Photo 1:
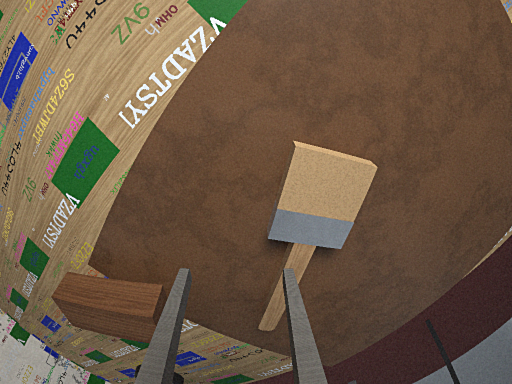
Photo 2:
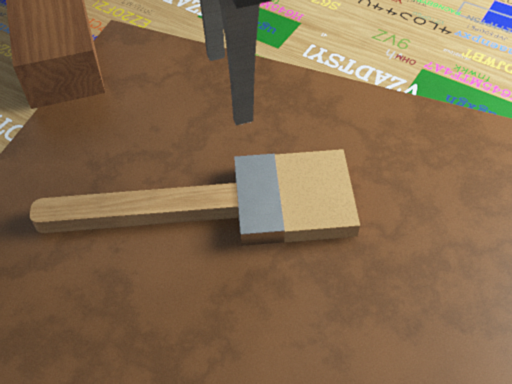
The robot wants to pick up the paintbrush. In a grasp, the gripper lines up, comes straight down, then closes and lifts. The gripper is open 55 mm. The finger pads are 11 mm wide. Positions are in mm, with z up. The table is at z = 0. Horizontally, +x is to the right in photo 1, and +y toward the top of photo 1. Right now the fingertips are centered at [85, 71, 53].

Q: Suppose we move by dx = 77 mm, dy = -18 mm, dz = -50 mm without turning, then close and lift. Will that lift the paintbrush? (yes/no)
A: no
